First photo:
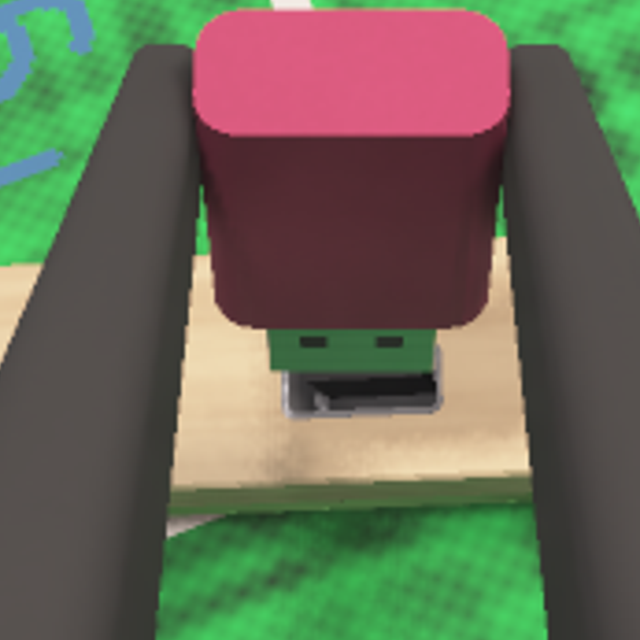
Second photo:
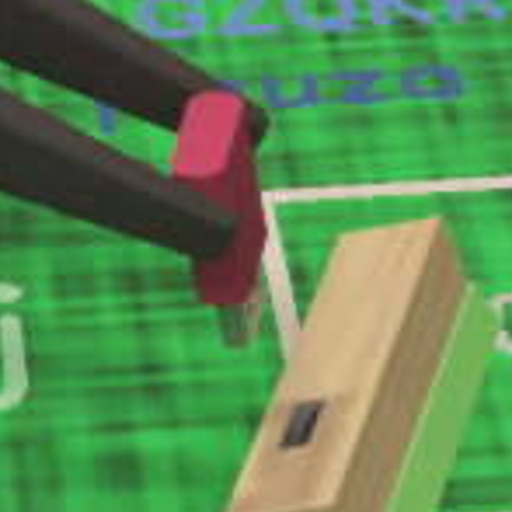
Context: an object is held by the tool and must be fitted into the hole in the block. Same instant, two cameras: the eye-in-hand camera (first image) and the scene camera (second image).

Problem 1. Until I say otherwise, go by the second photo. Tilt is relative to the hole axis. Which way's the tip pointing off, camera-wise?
Away from the camera.
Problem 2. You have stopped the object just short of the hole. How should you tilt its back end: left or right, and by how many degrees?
Left, 9°
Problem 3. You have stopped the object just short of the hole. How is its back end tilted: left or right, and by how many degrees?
Right, 9°
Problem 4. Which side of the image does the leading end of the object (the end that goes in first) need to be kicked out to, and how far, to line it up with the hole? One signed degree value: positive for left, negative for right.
-9°
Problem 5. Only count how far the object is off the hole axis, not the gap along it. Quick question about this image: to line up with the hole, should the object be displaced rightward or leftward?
It should be displaced rightward.
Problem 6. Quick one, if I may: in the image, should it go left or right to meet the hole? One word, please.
right
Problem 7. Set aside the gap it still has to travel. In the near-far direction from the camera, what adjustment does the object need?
Move it farther from the camera.
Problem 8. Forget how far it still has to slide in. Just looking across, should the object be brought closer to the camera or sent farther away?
farther away
